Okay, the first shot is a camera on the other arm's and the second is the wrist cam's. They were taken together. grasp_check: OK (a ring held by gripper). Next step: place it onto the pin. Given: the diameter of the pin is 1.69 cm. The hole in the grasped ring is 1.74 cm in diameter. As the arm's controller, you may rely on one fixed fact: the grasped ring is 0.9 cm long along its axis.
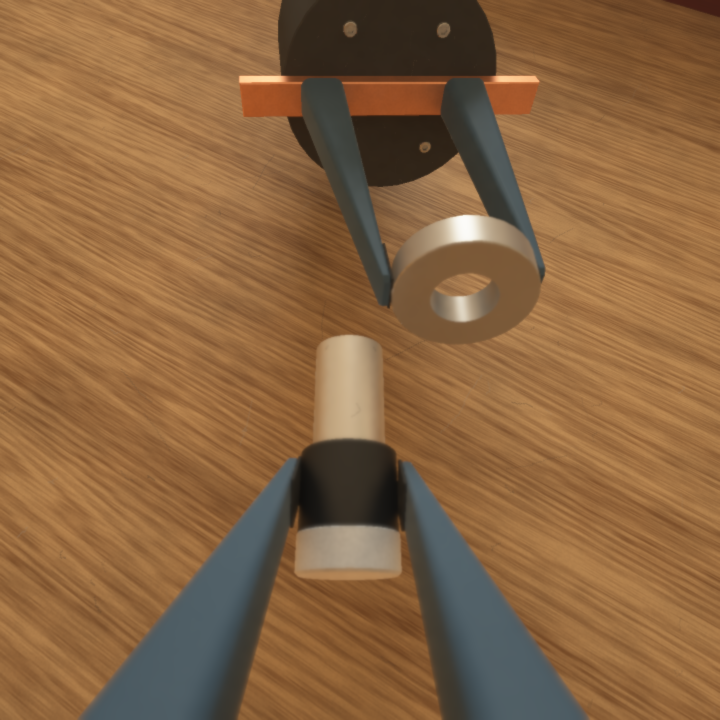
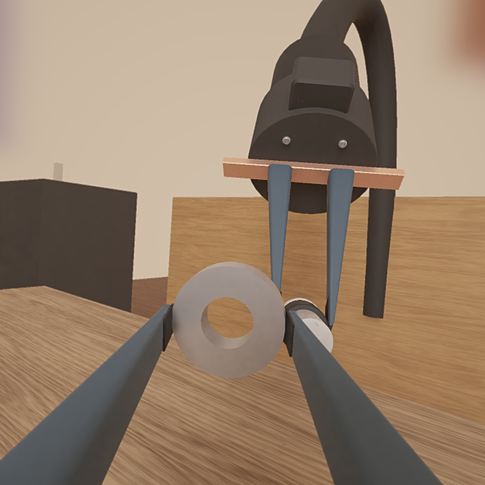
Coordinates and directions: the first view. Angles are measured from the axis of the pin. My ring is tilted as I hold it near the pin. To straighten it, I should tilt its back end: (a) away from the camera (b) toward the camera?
b
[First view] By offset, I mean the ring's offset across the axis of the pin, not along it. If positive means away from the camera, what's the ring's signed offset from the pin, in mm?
-4.2 mm
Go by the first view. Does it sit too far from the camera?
No.
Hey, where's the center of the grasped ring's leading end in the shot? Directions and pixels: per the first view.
[464, 298]
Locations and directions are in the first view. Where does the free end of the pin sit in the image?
[349, 351]
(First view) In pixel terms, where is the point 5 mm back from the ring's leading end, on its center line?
[462, 284]
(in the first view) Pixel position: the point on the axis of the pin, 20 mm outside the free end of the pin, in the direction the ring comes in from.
[350, 286]
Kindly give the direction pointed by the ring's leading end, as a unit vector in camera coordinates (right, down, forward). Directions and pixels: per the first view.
[-0.02, 0.79, -0.61]
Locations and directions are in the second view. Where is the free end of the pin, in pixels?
[310, 341]
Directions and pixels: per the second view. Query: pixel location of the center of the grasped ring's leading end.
[231, 314]
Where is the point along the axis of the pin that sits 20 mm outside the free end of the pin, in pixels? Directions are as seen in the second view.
[316, 354]
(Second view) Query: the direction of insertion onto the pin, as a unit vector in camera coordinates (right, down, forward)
[0.08, 0.07, 0.99]
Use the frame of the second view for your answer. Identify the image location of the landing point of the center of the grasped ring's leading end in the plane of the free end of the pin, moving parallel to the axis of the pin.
[235, 310]
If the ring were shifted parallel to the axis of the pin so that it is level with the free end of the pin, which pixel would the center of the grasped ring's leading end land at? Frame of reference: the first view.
[469, 337]
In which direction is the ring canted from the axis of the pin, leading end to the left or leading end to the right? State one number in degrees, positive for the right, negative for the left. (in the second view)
3
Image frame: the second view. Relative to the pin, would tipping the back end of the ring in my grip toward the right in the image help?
Yes
